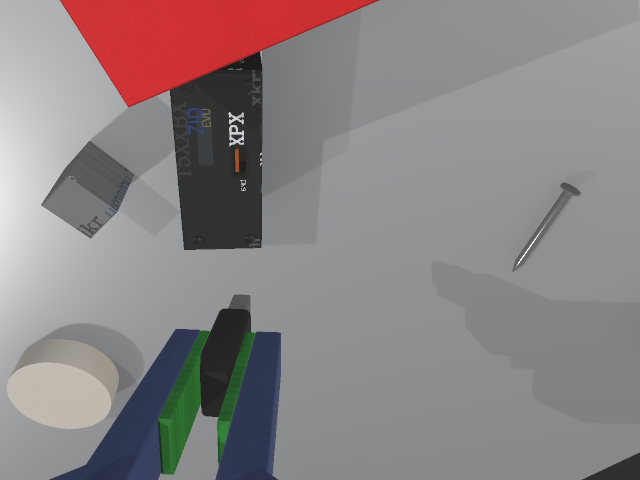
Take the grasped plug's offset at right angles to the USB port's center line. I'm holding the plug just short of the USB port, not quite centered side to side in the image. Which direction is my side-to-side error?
Leftward.
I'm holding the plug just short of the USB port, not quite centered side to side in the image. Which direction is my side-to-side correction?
Rightward.
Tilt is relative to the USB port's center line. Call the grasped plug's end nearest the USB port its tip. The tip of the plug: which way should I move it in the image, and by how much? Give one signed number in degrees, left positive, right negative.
9°
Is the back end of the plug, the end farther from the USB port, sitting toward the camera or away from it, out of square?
Toward the camera
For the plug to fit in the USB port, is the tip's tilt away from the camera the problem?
Yes
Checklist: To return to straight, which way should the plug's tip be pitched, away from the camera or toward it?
The tip should be pitched 19° toward the camera.
